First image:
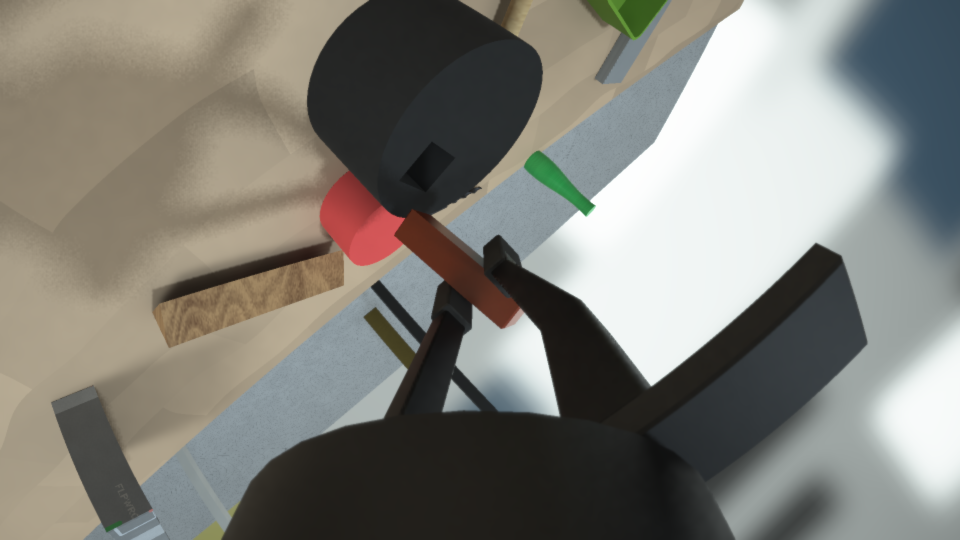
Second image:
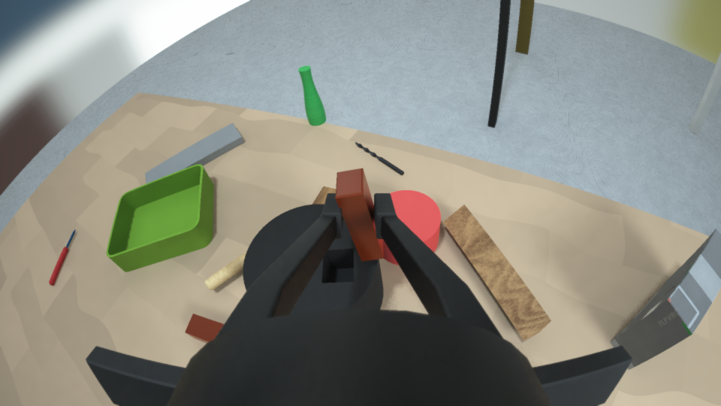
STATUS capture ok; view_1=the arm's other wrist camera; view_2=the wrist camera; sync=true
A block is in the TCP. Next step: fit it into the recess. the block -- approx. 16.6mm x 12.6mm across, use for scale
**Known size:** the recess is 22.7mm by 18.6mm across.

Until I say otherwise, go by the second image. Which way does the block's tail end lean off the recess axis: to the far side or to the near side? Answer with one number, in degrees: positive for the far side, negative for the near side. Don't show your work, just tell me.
2
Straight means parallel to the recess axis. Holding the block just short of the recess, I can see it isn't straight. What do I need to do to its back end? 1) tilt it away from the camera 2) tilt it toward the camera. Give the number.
2
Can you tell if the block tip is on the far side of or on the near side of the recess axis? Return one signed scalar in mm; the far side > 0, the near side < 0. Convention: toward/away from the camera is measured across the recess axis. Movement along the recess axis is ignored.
1
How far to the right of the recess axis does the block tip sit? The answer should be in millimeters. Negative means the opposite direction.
22
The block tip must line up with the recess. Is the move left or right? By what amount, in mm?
Left, 22 mm
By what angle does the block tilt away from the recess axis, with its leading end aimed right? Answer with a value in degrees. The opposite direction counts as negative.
5
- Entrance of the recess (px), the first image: [428, 168]
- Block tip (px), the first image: [411, 224]
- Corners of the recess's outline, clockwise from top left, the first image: [431, 141], [455, 157], [425, 192], [398, 180]
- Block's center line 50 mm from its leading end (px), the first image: [507, 304]
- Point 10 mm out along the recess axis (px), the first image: [445, 184]
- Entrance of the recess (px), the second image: [338, 265]
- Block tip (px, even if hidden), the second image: [372, 248]
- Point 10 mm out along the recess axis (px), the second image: [334, 256]
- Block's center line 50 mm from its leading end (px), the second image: [352, 190]
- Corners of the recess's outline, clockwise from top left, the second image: [323, 250], [353, 248], [353, 281], [321, 283]
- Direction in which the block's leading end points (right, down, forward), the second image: [0.22, 0.65, 0.73]
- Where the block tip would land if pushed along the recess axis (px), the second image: [373, 254]
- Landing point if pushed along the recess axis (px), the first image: [400, 212]
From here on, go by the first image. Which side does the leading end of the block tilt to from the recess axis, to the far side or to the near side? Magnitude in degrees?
Far side, 1°
